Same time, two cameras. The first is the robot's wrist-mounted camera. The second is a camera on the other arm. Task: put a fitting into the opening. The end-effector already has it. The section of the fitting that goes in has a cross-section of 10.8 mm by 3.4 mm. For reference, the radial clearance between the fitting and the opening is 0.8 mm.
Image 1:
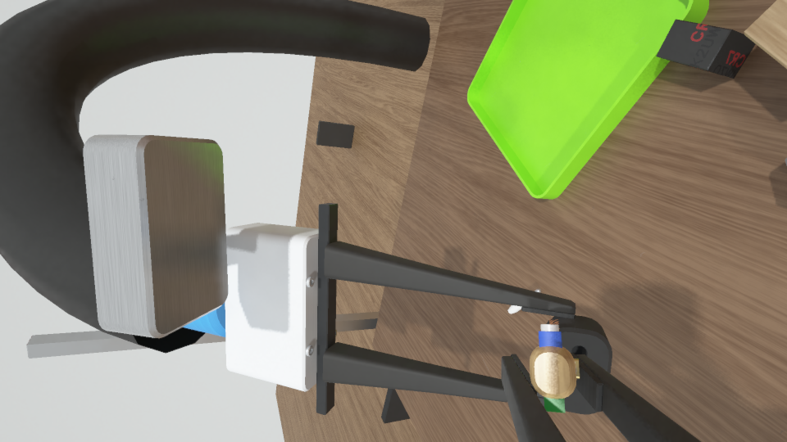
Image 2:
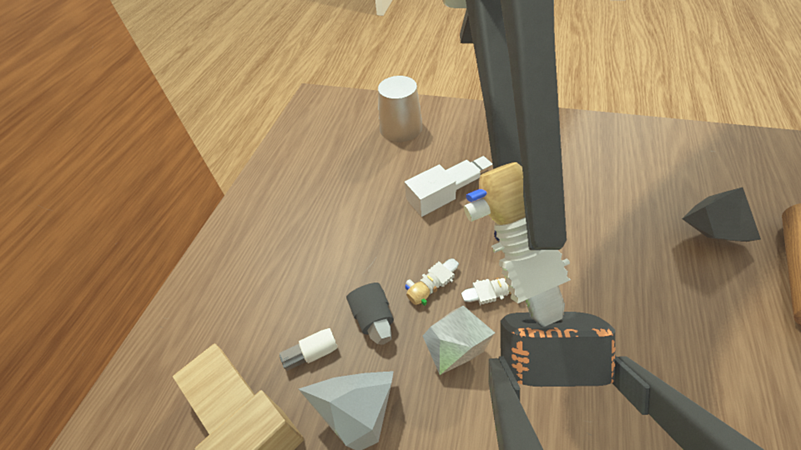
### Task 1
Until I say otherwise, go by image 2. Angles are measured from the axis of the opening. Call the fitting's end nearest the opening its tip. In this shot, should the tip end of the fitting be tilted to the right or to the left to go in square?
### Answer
It should be tilted to the left.

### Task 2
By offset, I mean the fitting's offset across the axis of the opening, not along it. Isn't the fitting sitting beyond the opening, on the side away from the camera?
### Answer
No

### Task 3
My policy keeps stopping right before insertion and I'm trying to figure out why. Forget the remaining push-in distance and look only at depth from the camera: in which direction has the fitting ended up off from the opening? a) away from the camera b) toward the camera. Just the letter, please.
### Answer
b

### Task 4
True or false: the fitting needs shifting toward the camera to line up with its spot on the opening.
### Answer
False

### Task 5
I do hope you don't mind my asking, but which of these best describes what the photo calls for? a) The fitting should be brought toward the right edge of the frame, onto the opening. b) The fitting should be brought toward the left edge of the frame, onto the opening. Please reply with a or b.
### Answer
b

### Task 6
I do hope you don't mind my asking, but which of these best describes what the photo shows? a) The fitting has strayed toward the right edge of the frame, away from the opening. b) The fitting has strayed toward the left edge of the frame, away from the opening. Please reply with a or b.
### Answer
a

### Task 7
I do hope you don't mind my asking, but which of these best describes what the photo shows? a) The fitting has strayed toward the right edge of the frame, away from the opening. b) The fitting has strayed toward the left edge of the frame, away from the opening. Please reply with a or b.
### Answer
a

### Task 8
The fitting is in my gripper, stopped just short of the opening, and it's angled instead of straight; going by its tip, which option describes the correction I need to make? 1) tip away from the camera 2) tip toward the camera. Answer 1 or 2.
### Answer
2

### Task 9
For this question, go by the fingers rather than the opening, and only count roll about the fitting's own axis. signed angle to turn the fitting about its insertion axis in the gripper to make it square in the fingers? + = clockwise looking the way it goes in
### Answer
-3°

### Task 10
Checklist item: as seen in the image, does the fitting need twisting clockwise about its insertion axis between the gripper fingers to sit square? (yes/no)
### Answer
No

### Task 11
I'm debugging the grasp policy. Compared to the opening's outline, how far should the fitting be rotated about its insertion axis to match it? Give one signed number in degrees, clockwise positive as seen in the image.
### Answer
8°

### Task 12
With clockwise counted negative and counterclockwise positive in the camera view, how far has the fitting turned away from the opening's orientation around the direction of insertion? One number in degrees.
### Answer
+8°

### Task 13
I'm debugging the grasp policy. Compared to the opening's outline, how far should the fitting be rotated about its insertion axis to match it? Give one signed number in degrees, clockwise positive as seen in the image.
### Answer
8°
